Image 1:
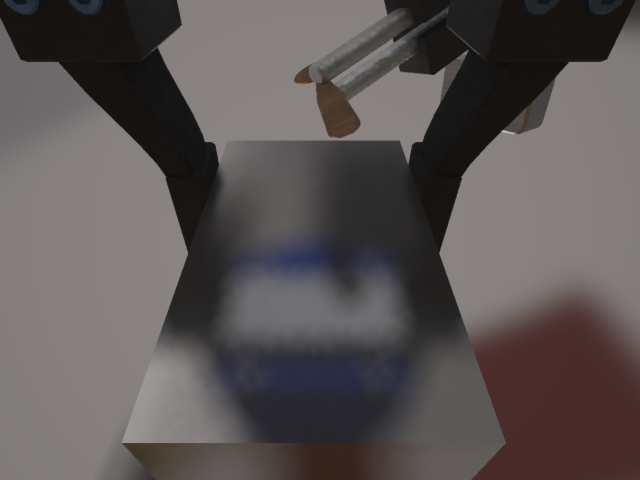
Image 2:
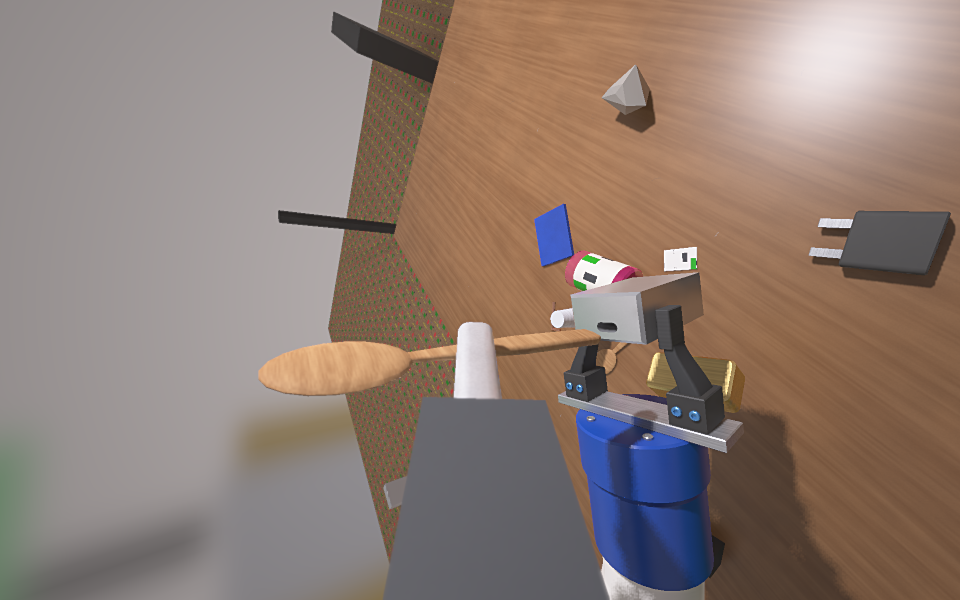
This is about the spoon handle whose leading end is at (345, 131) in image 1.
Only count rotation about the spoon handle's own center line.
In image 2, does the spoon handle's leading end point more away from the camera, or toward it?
Away
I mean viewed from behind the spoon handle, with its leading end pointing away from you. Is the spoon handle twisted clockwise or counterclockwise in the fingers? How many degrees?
0°
